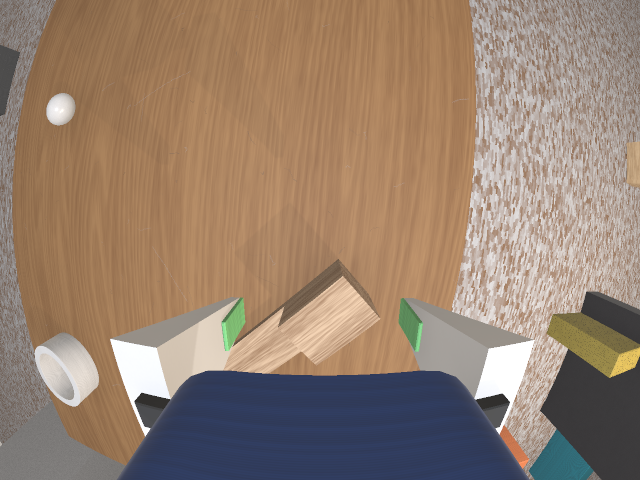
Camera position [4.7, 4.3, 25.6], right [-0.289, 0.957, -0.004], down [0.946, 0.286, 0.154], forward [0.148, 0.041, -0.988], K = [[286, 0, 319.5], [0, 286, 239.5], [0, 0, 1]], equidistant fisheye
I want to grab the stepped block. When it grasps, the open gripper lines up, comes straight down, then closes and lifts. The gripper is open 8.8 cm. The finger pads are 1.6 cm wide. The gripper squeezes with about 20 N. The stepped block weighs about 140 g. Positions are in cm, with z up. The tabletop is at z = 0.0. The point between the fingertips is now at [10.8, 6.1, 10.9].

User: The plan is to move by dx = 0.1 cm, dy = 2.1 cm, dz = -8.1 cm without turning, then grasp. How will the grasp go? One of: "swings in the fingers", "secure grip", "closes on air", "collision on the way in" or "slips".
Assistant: slips

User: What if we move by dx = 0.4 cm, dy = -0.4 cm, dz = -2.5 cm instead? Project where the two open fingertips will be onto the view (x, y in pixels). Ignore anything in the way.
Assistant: [247, 299] and [382, 300]

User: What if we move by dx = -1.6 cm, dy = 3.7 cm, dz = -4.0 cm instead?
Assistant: [316, 282] and [438, 280]

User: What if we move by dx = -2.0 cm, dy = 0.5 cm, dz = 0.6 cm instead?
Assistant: [259, 283] and [423, 283]

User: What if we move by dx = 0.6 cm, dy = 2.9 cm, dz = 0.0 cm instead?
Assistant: [290, 333] and [437, 329]
